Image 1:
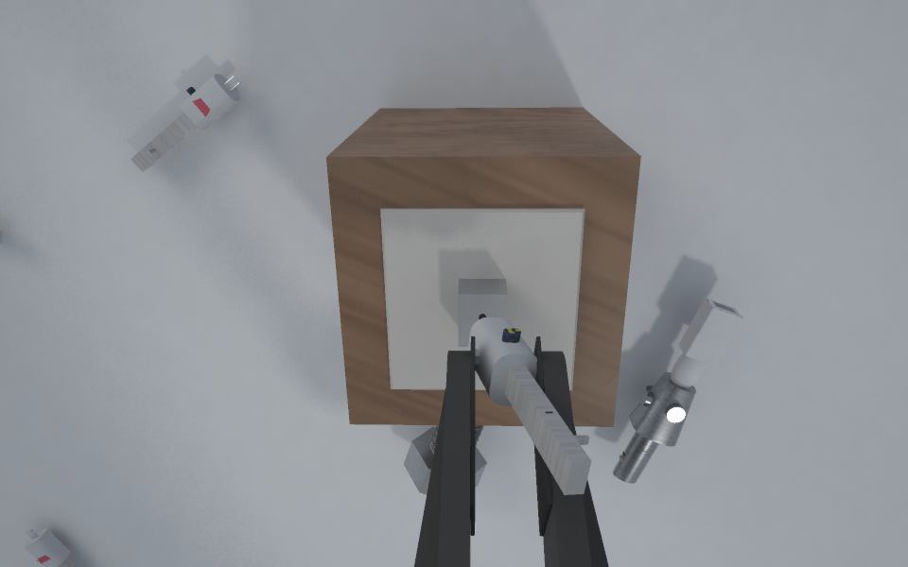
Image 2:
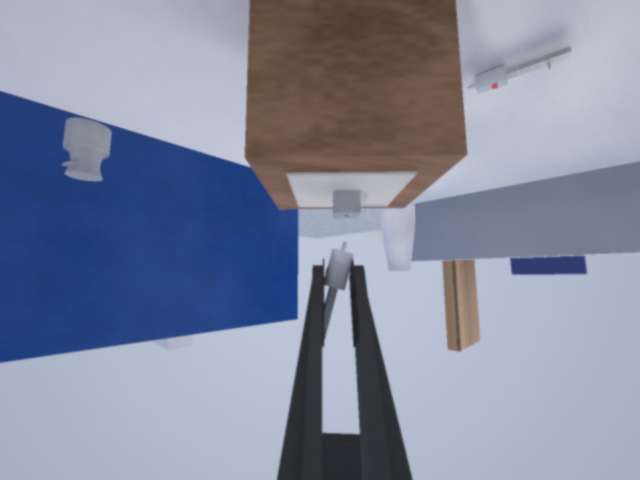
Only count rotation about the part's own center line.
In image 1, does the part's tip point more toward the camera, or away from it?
Away
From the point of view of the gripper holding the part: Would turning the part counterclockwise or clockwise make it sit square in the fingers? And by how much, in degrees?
Counterclockwise, 8°
